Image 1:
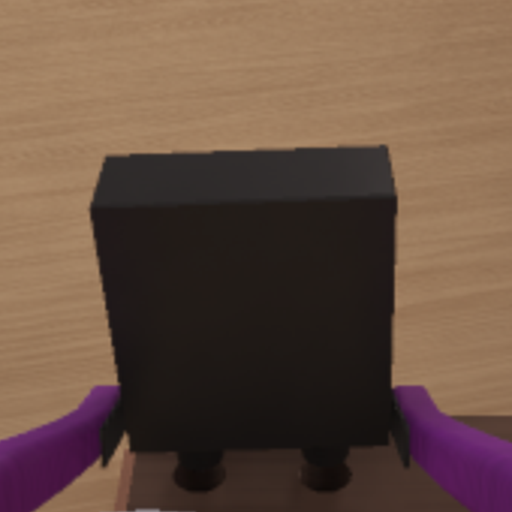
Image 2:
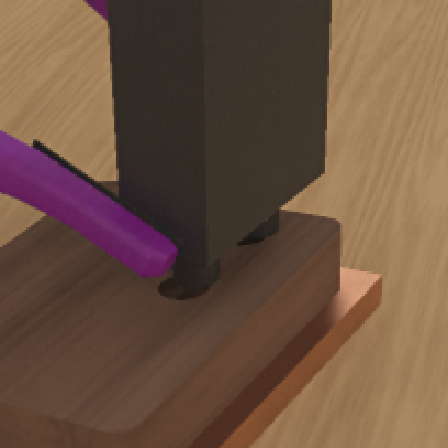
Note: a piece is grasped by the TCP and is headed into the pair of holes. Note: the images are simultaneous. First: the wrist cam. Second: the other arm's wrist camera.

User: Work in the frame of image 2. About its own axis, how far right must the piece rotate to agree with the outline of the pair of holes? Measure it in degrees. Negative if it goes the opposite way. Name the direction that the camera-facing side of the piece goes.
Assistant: 0
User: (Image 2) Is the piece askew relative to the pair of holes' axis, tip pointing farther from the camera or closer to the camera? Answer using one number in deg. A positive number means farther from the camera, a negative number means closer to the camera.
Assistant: -1
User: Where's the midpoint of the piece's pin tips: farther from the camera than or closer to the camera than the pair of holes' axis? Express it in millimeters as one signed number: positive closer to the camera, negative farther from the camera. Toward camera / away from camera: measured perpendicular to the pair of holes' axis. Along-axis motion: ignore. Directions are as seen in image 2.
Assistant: +1.6
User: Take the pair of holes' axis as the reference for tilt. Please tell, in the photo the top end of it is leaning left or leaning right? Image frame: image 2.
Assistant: right
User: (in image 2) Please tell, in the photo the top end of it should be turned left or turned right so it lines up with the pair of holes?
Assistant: left
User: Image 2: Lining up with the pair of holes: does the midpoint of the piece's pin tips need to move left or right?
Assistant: left
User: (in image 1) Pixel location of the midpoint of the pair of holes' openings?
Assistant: (262, 474)
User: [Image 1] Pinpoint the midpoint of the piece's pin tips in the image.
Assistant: (263, 455)
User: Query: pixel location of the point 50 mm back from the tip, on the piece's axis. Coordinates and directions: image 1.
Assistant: (246, 205)
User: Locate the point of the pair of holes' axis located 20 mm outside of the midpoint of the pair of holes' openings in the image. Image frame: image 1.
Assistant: (260, 386)
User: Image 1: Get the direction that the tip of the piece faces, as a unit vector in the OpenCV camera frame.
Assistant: [0.04, 0.78, 0.62]
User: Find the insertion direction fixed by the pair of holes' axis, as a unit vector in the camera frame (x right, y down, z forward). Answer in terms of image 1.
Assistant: [0.00, 0.77, 0.64]
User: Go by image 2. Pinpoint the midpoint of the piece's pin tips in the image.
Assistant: (228, 254)
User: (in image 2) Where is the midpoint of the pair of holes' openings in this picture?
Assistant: (214, 259)
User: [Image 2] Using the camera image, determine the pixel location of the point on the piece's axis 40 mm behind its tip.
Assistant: (226, 27)
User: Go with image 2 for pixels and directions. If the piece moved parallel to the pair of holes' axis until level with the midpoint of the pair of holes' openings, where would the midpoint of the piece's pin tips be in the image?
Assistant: (228, 262)
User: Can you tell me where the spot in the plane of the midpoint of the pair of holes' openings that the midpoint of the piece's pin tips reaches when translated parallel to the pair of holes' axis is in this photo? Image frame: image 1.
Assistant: (263, 462)
